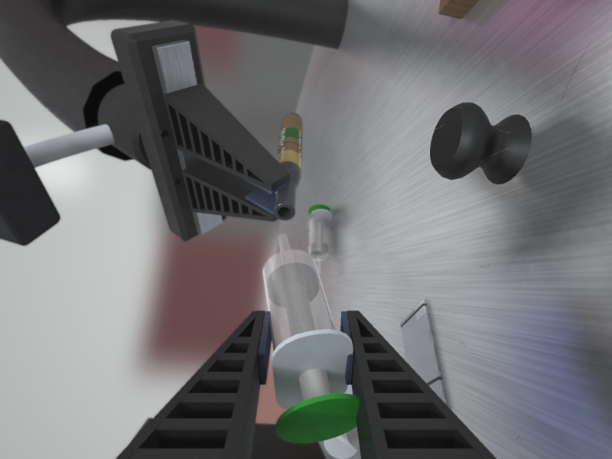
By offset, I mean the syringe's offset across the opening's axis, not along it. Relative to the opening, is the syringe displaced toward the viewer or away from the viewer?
Away from the viewer
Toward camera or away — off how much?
4.9 mm away from the camera.
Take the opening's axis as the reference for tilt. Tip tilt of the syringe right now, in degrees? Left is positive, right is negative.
+11°
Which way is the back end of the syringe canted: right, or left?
It's canted right.
